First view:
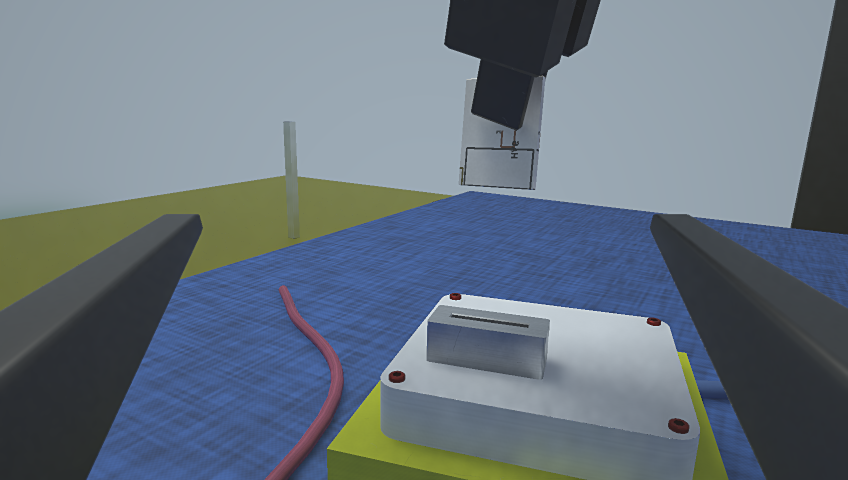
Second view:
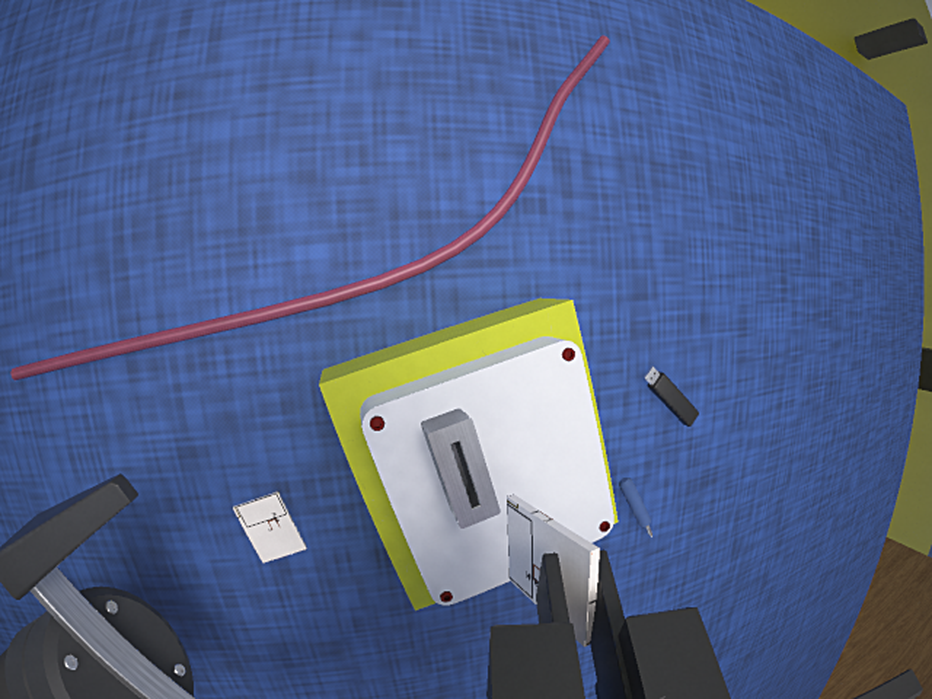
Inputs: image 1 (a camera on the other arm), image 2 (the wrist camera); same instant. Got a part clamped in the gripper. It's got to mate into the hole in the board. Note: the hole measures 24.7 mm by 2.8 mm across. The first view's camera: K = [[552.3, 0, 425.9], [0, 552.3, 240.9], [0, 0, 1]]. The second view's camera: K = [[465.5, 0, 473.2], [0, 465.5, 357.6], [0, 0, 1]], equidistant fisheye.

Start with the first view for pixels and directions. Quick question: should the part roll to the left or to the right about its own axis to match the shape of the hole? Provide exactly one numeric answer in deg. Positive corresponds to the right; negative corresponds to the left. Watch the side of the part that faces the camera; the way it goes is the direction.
+14
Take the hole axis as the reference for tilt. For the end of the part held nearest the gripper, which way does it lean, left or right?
right
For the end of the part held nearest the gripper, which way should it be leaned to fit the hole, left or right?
left
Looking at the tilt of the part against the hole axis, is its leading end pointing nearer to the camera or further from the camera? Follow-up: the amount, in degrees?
Nearer, 10 deg
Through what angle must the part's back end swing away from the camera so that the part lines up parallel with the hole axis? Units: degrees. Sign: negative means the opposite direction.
-10
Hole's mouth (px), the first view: (489, 320)
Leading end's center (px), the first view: (495, 187)
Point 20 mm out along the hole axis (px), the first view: (492, 260)
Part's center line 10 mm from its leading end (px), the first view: (498, 153)
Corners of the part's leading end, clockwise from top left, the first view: (458, 185), (533, 189), (535, 190), (461, 185)
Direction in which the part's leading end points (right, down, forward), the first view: [-0.07, 0.99, 0.10]
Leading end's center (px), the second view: (511, 538)
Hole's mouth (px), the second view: (466, 476)
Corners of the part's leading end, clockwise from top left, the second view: (506, 496), (513, 494), (516, 577), (508, 579)
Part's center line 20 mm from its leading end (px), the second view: (557, 575)
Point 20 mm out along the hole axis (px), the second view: (484, 501)
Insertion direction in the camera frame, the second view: [-0.28, -0.14, 0.95]
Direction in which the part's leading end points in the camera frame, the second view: [-0.43, -0.08, 0.90]
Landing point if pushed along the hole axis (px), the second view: (466, 475)
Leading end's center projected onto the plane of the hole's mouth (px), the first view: (488, 320)
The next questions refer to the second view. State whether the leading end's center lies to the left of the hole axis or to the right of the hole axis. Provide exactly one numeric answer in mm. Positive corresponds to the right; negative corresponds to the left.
-0.1
